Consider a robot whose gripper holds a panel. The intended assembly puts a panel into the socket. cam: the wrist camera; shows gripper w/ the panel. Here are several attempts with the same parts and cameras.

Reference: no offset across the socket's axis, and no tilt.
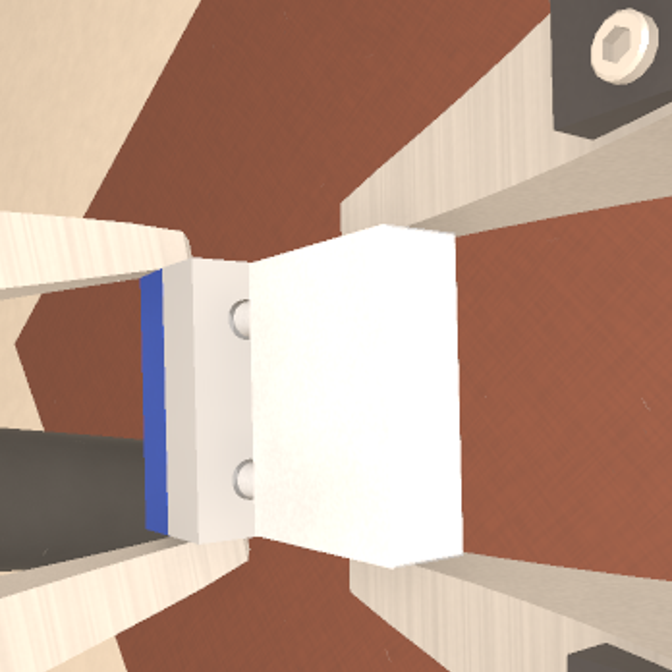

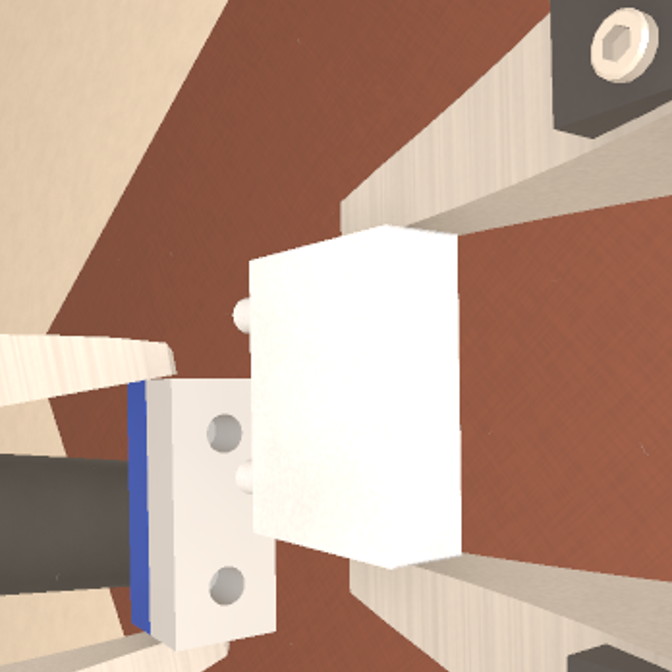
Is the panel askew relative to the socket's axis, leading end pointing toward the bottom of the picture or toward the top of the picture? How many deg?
0 deg
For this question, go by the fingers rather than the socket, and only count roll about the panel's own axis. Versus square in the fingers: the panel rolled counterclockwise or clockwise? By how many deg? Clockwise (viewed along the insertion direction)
0 deg
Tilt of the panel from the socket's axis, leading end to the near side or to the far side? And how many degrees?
2 deg to the near side
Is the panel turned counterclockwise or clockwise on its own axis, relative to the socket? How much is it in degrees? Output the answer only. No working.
0 deg
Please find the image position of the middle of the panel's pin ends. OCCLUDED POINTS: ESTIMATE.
(248, 396)
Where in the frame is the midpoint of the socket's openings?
(225, 509)

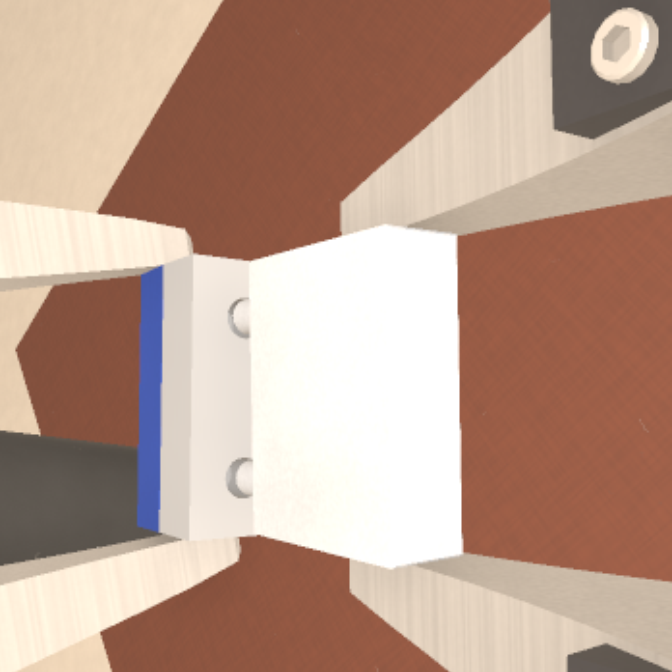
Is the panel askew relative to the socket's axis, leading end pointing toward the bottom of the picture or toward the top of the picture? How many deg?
1 deg up
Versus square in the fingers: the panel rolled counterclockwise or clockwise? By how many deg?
0 deg
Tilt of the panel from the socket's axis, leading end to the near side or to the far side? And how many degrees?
0 deg
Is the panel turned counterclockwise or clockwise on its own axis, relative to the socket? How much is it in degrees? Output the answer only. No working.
2 deg counterclockwise
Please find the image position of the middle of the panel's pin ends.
(248, 397)
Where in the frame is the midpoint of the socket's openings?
(244, 398)

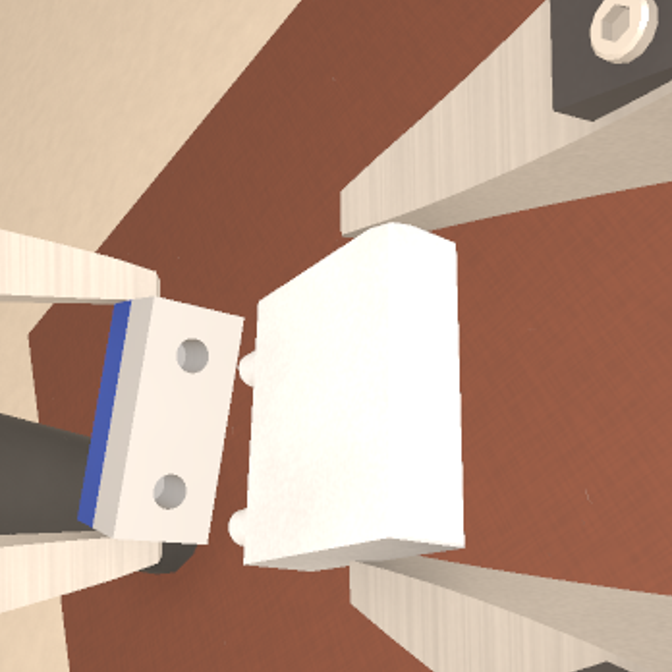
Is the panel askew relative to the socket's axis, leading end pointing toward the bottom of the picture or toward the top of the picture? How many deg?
17 deg down
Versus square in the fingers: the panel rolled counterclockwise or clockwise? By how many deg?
13 deg clockwise
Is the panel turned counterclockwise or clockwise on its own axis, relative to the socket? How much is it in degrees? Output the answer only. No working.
3 deg clockwise
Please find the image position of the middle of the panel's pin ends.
(247, 447)
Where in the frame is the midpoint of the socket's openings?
(181, 423)

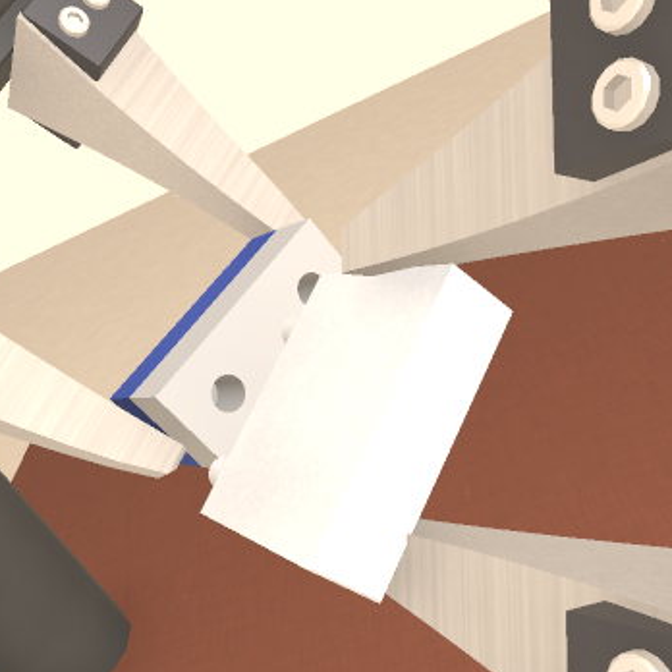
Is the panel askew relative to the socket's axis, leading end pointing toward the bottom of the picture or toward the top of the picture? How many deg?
5 deg up
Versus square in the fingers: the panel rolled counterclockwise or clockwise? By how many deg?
29 deg clockwise
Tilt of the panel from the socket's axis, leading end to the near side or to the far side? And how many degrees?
4 deg to the far side
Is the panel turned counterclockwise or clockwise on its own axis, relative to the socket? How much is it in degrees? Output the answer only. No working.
15 deg counterclockwise
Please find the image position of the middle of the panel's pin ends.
(260, 401)
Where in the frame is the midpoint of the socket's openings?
(272, 340)

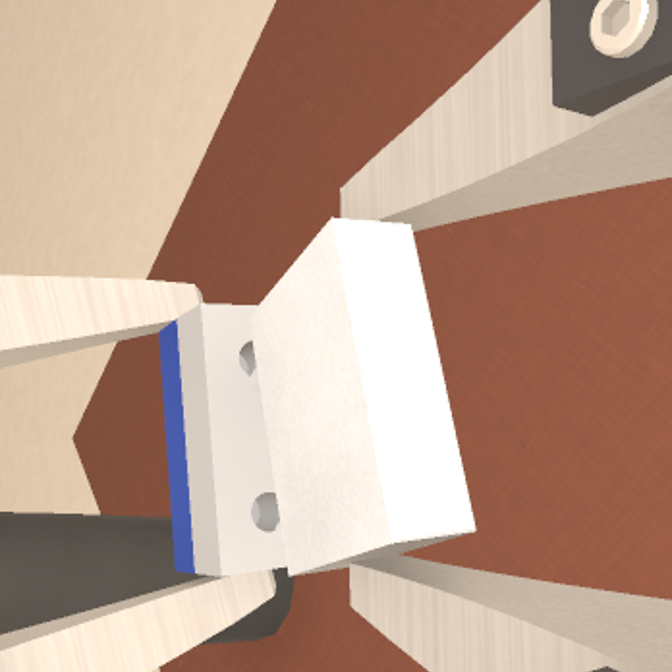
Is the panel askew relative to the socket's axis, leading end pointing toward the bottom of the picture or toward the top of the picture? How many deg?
10 deg down
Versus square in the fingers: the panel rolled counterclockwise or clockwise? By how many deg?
1 deg counterclockwise
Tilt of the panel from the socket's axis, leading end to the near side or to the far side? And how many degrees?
4 deg to the far side
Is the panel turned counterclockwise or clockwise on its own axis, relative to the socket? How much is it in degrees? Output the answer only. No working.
0 deg
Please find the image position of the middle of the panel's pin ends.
(277, 456)
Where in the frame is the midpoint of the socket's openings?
(262, 434)
